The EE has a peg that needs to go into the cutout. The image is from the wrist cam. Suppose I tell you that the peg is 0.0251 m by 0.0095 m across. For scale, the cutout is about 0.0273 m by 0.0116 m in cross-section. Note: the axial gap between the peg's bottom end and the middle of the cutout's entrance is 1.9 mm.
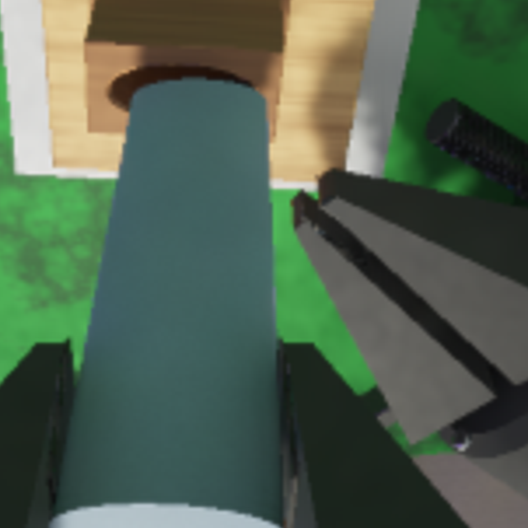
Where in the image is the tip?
(199, 101)
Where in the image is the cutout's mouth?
(182, 94)
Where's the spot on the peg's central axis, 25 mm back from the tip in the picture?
(193, 179)
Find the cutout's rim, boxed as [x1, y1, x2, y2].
[110, 67, 254, 120]
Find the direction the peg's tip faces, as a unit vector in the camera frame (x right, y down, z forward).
[0.05, -0.58, 0.81]
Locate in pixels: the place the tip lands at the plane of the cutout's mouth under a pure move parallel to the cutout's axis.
(199, 96)
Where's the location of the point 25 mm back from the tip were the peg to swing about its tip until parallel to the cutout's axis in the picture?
(193, 185)
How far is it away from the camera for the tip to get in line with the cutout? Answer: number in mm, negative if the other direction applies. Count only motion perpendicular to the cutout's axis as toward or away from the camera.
0.0
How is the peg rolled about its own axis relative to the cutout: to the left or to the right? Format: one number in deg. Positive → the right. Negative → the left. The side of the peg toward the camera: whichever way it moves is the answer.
-2
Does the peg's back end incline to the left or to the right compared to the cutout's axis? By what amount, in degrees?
0 deg
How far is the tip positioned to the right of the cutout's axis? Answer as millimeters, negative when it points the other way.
3.3
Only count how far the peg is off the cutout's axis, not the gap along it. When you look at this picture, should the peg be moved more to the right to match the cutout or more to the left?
left
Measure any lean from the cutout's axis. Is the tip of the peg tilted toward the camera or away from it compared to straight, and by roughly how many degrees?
Away from the camera, 3°
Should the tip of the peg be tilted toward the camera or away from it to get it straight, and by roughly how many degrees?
Toward the camera, 3°
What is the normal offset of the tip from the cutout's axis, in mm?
3.3
